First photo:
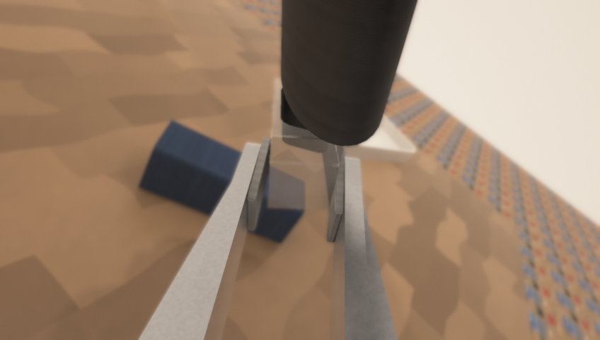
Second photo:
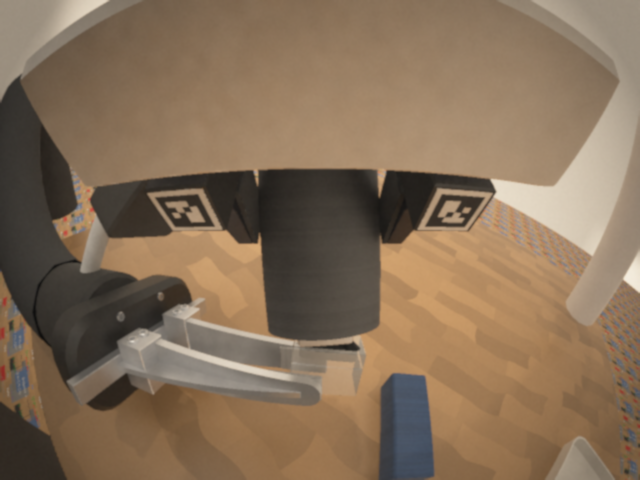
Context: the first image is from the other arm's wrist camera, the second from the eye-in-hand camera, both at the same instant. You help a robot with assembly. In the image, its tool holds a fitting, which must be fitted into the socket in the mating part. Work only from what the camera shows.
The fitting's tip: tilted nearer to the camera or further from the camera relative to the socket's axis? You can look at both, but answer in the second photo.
nearer

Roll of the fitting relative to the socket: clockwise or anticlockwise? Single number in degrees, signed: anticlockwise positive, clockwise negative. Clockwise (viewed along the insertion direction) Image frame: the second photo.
4

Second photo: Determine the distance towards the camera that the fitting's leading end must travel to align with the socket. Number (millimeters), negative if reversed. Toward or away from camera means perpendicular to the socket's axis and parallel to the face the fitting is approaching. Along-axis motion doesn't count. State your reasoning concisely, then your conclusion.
The second photo: tip at (325, 340), socket at (329, 341)
The first photo: tip at (327, 99), socket at (305, 104)
Let g be the gap along the axis, d the offset away from the second photo's camera, and s the offset to the right in the second photo
s ≈ -1.8 mm
In the second photo it looks 0.2 mm out along the axis: 0.87 g + 0.5 d = 0.2
In the first photo it looks 5.2 mm across the axis (right is positive): -1.0 d = 5.2
Solving: g = 3.2 mm, d = -5.2 mm
=> -5.2

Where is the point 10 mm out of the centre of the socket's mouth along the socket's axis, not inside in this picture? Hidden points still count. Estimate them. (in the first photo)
(310, 67)

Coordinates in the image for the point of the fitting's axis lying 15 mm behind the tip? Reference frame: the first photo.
(335, 43)

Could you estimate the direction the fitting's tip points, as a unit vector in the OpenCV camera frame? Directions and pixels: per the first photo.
[-0.06, 0.65, 0.76]

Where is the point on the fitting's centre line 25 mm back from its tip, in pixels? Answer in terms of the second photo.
(322, 281)

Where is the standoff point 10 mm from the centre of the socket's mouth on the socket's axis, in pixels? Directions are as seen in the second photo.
(332, 321)

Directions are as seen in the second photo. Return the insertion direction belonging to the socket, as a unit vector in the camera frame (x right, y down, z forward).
[-0.13, 0.98, 0.13]

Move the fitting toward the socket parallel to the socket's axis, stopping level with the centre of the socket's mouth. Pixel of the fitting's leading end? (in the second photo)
(324, 347)

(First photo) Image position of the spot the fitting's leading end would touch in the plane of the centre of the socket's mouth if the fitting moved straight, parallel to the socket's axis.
(325, 110)

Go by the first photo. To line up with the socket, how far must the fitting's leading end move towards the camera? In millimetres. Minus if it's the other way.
-1.7
